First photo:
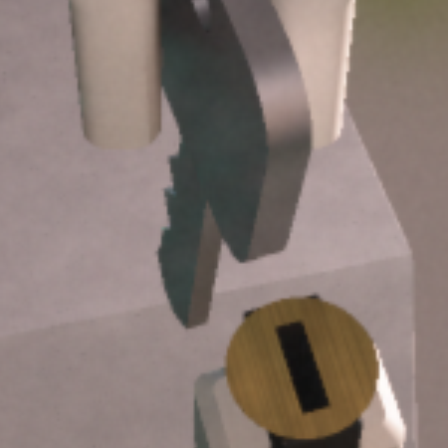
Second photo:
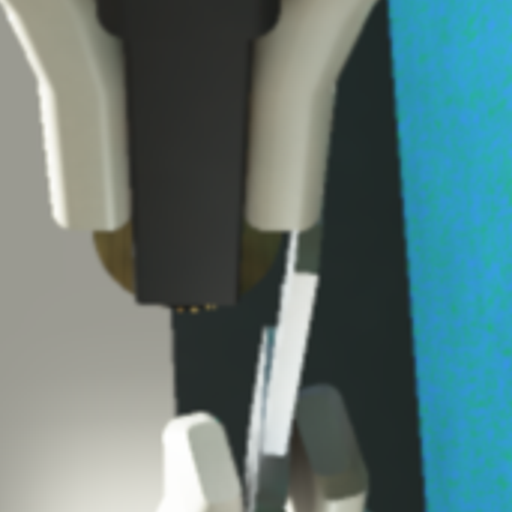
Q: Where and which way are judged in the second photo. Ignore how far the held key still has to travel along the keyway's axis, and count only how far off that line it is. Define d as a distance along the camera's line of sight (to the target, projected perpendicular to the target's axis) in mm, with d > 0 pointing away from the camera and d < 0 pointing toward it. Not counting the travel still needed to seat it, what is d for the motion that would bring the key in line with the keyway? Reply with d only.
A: -6.8
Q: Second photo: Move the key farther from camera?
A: No
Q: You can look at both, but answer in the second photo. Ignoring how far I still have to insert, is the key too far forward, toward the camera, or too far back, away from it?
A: It's too far back.
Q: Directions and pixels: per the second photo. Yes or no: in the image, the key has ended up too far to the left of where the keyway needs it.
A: No
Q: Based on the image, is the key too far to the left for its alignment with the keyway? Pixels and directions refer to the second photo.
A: No
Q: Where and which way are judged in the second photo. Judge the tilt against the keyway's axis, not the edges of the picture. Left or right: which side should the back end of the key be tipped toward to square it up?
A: Right
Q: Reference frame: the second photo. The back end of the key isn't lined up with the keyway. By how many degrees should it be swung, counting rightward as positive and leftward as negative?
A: +2°
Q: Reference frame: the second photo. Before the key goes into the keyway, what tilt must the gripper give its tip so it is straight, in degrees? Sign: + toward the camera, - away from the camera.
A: +6°
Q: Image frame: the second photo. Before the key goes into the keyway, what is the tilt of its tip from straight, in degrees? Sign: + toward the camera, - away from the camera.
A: -6°
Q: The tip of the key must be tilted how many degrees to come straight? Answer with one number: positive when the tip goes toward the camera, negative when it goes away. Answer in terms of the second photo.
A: +6°
